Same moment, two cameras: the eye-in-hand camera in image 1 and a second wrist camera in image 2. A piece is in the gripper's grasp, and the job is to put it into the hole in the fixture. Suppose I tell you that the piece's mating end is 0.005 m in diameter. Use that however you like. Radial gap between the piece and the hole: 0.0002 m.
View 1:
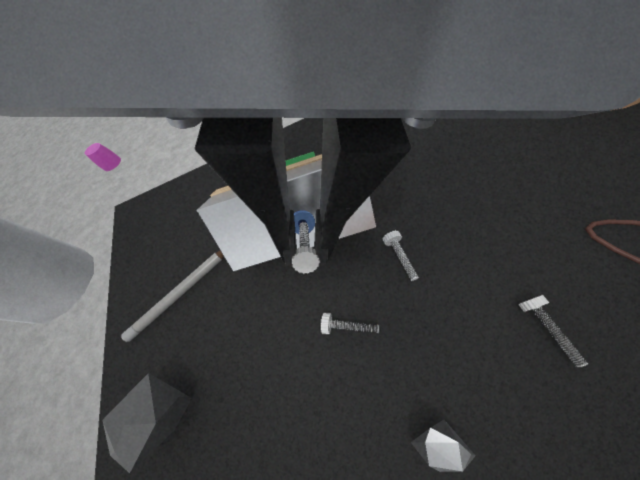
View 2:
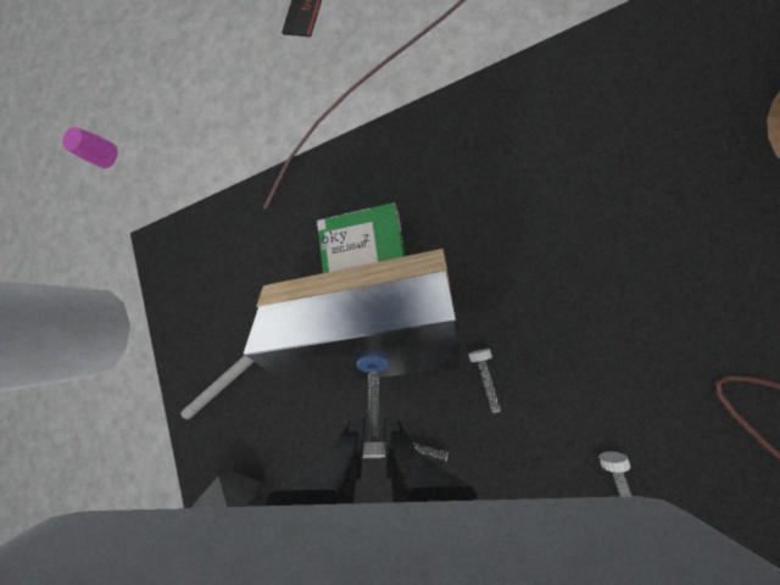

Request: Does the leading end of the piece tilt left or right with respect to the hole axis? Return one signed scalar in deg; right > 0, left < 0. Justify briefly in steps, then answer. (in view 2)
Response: Leading end at x=373, y=374
30 mm back along its center line: x=373, y=447
If it were straight, that would be at x=373, y=446
The difference has a component of 0.5 px right
At about 2.51 px/mm, that's 0.5 / 2.51 = 0.2 mm
Its back end leans asin(0.2 / 30) = 0° that way
Answer: 0

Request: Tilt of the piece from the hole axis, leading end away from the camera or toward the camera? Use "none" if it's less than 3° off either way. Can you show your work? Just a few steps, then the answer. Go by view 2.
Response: Leading end at x=373, y=374
30 mm back along its center line: x=373, y=447
If it were straight, that would be at x=373, y=446
The difference has a component of 1.3 px away from the camera
At about 0.55 px/mm, that's 1.3 / 0.55 = 2.4 mm
Its back end leans asin(2.4 / 30) = 5° that way, so its leading end points toward the camera
Answer: Toward
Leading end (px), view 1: x=303, y=226
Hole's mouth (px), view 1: x=302, y=223
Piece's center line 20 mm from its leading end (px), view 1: x=304, y=246
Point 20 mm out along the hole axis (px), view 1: x=302, y=239
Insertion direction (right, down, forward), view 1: [-0.08, -0.46, 0.88]
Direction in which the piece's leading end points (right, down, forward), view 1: [-0.08, -0.53, 0.84]
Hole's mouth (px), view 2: x=372, y=366
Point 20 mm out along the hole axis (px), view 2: x=371, y=410
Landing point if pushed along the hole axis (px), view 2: x=374, y=366
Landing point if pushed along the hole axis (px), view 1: x=303, y=223
